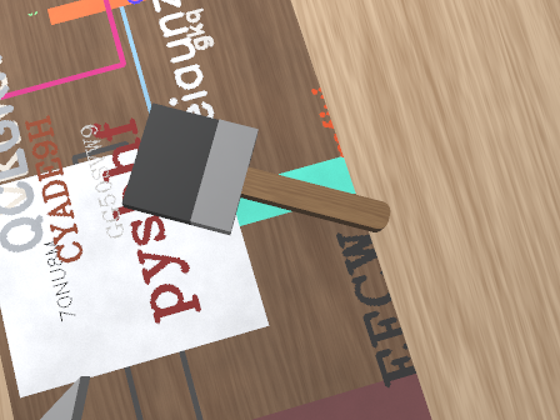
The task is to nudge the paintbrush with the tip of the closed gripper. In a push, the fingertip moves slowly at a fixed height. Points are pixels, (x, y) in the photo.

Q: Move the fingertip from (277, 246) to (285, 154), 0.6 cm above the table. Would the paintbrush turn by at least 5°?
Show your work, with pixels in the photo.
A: In the photo, it goes mostly up.
The center of mass is at (229, 178).
The push's line passes right of the center of mass.
Pushing up, right of the center of mass, turns it counterclockwise.
Answer: Yes
